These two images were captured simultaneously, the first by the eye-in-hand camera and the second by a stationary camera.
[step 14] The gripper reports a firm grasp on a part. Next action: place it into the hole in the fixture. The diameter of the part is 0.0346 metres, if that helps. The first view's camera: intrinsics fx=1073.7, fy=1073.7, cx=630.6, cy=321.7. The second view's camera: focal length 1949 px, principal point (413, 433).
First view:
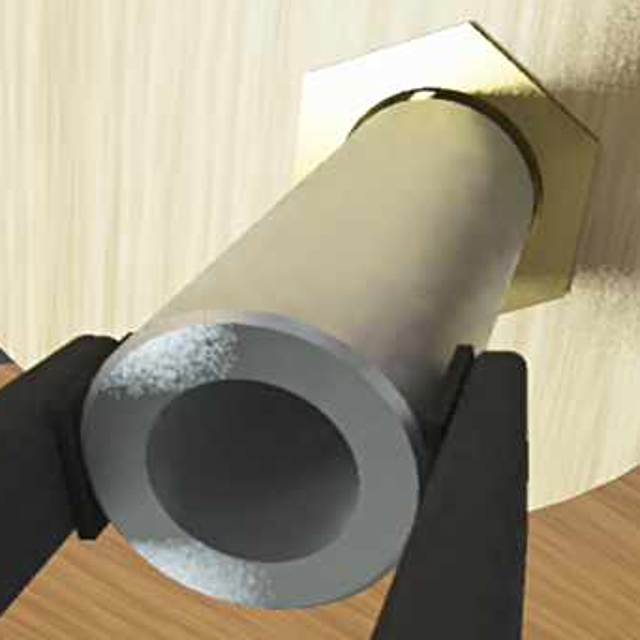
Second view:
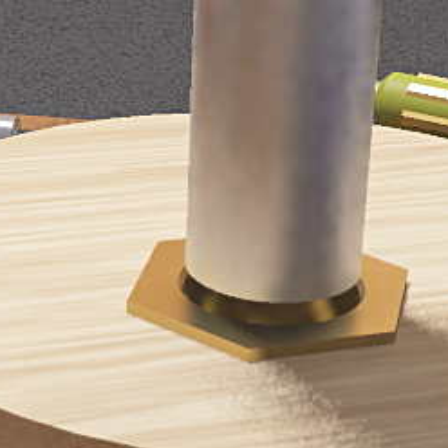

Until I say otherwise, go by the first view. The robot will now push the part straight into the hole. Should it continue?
Yes. It's lined up and straight, so slide it straight in.
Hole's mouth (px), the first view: (439, 190)
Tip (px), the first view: (435, 197)
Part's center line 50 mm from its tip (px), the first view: (361, 309)
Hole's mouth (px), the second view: (272, 284)
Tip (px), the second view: (273, 265)
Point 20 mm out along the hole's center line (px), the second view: (277, 189)
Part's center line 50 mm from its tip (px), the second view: (287, 17)
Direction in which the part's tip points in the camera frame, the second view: [-0.09, 0.88, 0.47]
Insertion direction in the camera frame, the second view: [-0.09, 0.88, 0.47]
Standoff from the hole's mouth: 4.1 mm
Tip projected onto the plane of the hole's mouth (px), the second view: (272, 284)
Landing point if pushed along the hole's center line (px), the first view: (439, 190)
